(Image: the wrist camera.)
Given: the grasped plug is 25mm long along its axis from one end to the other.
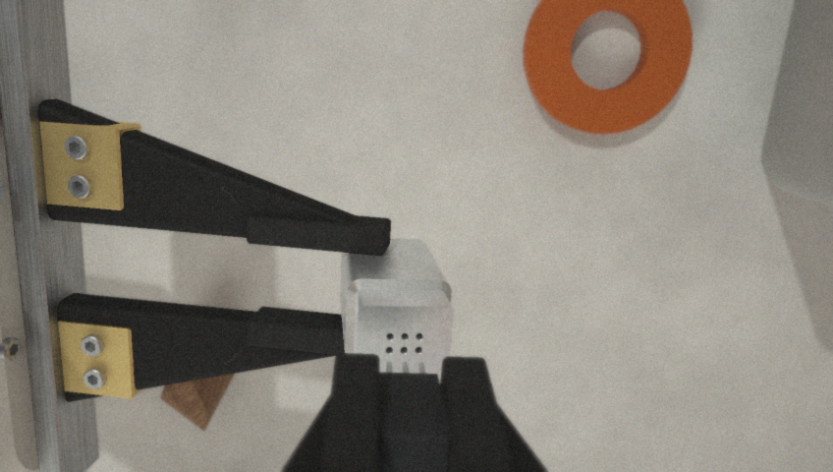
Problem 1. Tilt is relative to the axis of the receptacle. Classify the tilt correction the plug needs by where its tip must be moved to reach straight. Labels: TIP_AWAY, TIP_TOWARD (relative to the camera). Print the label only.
TIP_TOWARD
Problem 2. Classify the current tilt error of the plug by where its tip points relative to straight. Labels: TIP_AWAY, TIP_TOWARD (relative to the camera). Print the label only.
TIP_AWAY
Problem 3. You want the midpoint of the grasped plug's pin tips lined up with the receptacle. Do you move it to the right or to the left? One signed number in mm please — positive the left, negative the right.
-1.3
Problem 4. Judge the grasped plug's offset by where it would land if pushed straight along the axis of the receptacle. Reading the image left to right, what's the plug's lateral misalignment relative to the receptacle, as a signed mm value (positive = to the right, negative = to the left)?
-1.3 mm
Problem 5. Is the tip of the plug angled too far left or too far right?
Too far right
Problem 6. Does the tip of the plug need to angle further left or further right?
Further left
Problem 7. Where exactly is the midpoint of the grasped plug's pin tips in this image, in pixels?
[404, 372]
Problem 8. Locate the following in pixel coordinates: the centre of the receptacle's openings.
[404, 343]
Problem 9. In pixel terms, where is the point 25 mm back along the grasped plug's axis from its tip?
[413, 459]
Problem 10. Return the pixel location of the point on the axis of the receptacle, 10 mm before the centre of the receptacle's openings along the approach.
[412, 371]
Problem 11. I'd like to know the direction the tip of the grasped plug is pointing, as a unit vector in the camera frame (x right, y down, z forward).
[-0.06, -0.20, 0.98]
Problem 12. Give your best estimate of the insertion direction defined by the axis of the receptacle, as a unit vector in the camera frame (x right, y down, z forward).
[-0.15, -0.27, 0.95]
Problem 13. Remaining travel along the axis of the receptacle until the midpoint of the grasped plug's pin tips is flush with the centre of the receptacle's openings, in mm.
9.4 mm
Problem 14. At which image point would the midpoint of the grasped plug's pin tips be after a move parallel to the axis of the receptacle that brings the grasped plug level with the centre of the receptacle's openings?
[397, 346]
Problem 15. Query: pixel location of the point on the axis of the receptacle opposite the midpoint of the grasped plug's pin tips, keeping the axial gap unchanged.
[412, 369]
